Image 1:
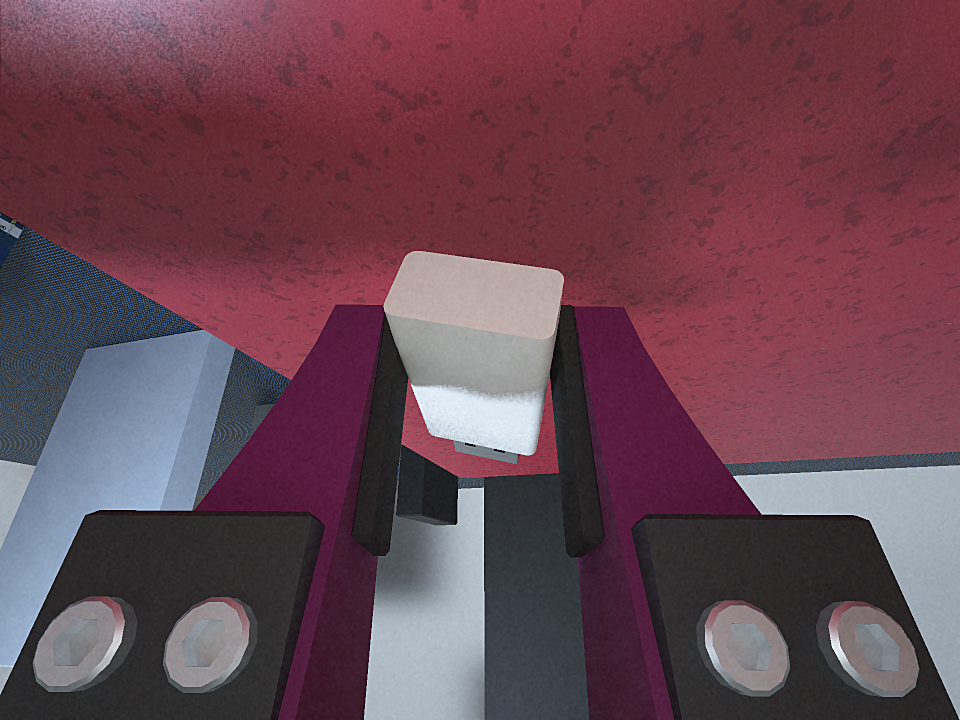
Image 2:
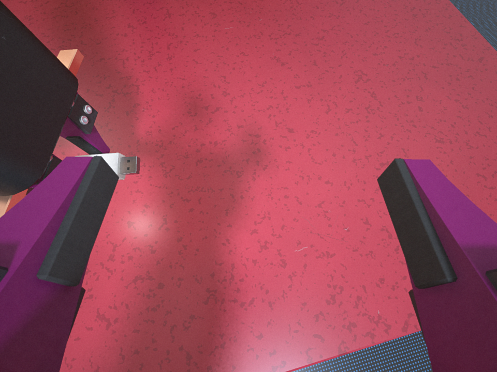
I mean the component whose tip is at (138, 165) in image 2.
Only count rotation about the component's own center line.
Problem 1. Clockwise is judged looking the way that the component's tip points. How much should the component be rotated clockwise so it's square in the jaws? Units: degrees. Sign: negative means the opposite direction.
-13

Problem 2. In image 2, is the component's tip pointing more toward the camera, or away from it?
toward

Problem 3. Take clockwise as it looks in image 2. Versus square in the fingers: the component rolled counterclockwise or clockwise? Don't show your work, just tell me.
counterclockwise

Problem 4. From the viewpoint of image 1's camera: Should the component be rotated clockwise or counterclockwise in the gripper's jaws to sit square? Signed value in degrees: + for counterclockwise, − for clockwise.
13
